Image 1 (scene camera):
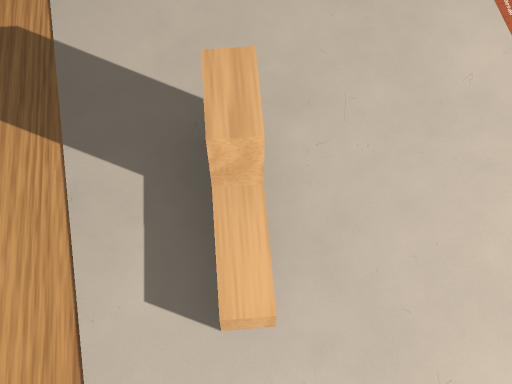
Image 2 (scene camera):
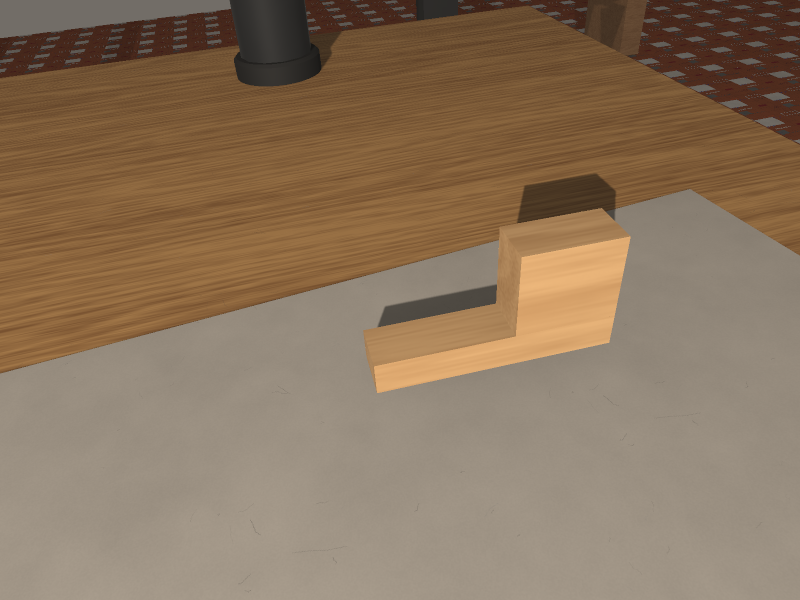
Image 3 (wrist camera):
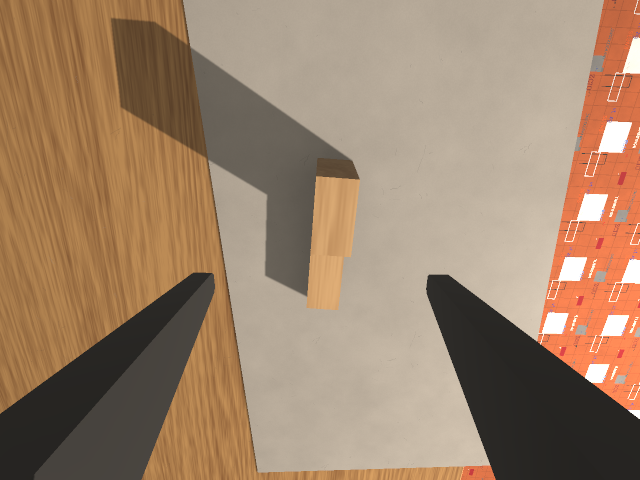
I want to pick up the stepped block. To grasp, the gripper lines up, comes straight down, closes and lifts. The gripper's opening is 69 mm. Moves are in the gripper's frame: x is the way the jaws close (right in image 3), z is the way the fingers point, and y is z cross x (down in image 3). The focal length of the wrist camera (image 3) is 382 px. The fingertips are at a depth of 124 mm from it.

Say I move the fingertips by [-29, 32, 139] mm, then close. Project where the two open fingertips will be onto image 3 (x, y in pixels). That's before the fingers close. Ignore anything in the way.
[229, 226] and [329, 227]

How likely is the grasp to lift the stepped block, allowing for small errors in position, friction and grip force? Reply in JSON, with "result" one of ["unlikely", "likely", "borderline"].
{"result": "unlikely"}

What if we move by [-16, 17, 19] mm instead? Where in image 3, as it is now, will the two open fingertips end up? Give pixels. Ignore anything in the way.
[191, 296] and [369, 298]

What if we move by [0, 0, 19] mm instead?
[227, 256] and [414, 258]

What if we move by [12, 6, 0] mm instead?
[252, 296] and [461, 298]

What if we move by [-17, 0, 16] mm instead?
[178, 259] and [368, 261]

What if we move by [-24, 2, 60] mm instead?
[196, 224] and [342, 225]

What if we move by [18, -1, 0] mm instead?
[269, 279] and [482, 280]

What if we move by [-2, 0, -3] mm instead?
[205, 285] and [423, 287]
